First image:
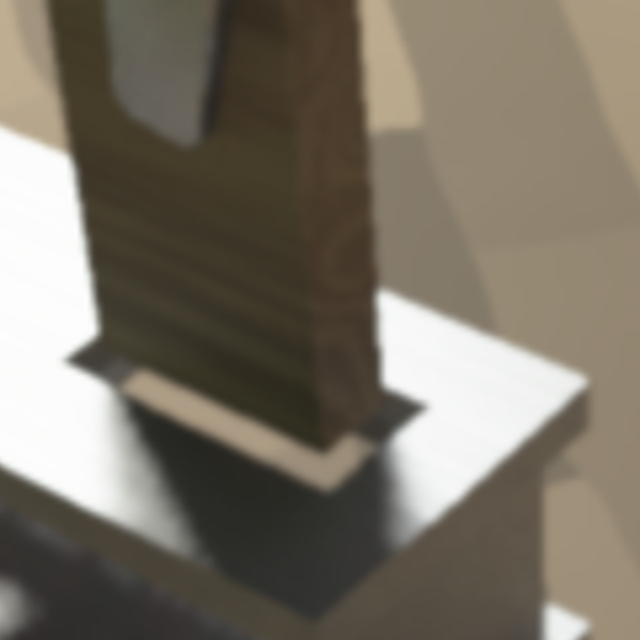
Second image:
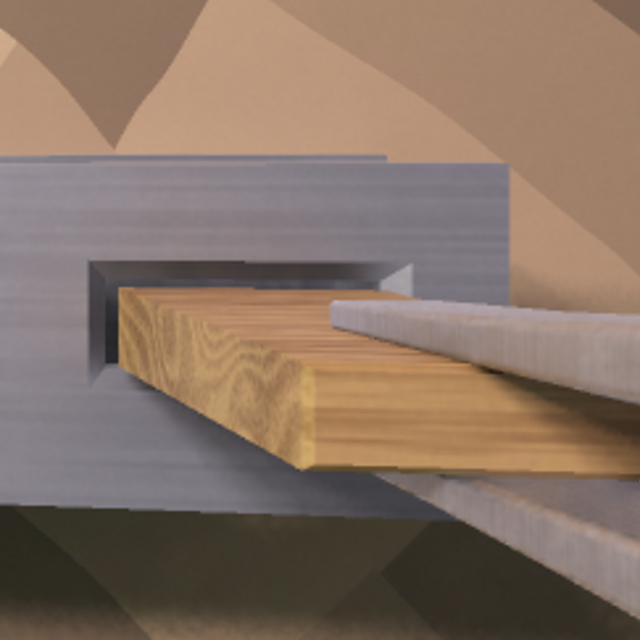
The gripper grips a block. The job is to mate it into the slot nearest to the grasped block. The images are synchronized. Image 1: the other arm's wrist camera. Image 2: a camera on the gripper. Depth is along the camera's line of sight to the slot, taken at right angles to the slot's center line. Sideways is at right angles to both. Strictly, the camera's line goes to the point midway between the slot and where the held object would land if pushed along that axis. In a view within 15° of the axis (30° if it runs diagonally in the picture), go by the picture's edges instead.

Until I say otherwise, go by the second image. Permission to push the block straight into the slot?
Yes. It's lined up and straight, so slide it straight in.
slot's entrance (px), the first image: [241, 383]
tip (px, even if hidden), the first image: [240, 381]
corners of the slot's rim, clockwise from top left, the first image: [90, 358], [163, 303], [397, 410], [325, 470]
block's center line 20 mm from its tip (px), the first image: [217, 173]
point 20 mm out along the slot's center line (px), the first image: [217, 174]
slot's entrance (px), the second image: [247, 327]
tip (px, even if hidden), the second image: [248, 328]
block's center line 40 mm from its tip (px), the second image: [445, 403]
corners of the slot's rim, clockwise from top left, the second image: [110, 280], [389, 283], [389, 376], [110, 370]
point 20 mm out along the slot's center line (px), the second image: [330, 358]
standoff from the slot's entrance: 0.2 mm
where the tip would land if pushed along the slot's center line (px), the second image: [247, 328]
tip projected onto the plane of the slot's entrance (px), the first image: [240, 383]
